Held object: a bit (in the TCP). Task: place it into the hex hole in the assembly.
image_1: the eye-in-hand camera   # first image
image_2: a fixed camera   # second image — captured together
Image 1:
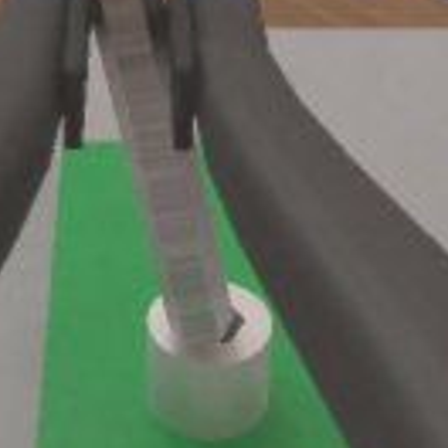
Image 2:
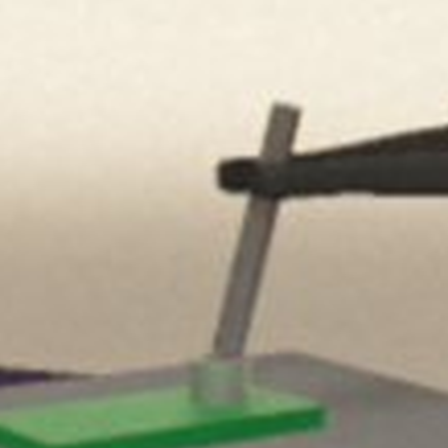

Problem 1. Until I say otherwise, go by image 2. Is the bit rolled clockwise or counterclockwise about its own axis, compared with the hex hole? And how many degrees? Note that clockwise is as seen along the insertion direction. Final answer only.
0°
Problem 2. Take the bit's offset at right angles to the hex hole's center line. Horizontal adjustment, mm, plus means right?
-1.7 mm
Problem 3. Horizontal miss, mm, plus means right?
1.7 mm
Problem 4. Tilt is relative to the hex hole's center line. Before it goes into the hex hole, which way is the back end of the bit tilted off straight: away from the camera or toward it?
The back end is tilted 5° toward the camera.
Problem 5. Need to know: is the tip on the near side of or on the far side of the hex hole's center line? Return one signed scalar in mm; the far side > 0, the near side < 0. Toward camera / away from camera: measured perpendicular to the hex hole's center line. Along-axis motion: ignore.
0.0
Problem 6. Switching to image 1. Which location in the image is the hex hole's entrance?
(209,320)
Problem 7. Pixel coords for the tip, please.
(202,323)
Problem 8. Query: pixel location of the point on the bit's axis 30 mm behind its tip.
(144,82)
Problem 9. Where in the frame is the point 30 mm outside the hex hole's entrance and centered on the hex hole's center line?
(218,47)
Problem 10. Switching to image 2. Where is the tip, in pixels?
(226,353)
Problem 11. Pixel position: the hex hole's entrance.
(218,357)
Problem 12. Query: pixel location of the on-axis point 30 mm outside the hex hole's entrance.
(216,210)
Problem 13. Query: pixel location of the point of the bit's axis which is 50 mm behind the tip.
(284,116)
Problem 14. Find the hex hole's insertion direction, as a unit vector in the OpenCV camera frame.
[-0.02, 0.98, 0.19]
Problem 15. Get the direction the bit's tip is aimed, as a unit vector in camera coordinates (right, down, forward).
[-0.26, 0.94, 0.23]
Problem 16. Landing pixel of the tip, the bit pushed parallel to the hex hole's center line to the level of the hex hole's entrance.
(226,357)
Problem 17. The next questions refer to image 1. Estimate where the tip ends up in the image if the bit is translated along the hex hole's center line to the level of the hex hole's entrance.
(201,330)
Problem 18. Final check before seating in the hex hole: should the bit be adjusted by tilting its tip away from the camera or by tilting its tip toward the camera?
It should be adjusted by tilting its tip 10° toward the camera.
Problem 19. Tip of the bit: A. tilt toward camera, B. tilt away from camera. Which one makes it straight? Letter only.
A
